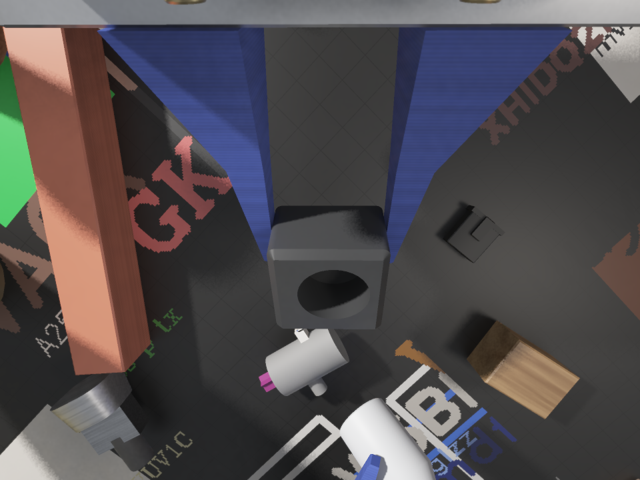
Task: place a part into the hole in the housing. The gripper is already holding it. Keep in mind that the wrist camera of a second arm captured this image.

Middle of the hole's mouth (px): (333, 296)
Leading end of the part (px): (360, 415)
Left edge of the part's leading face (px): (340, 431)
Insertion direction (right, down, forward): [0.03, -0.64, 0.77]
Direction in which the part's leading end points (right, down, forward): [-0.55, -0.57, 0.61]
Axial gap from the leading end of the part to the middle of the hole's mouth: 4.6 mm
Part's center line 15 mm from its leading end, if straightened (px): (363, 470)
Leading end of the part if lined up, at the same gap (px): (333, 311)
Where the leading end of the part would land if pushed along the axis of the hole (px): (359, 401)

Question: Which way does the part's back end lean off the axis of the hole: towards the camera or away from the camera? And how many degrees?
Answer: Away, 6°

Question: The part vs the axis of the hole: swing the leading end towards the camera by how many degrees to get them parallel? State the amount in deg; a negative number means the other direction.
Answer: -6

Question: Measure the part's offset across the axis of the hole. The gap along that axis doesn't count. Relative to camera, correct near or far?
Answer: Near

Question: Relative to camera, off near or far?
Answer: Far
